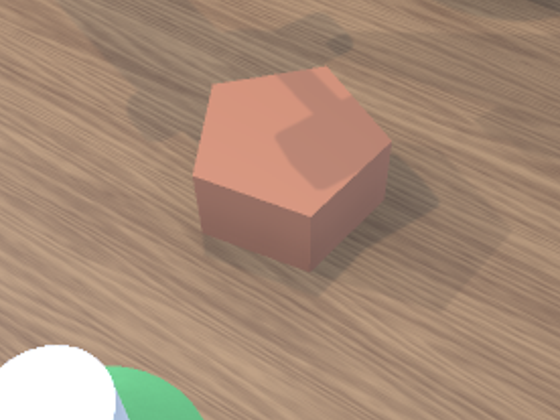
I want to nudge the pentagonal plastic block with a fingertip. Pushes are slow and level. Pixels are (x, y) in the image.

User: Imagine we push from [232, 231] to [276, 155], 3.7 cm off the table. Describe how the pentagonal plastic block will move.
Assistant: It slides along with almost no turn.
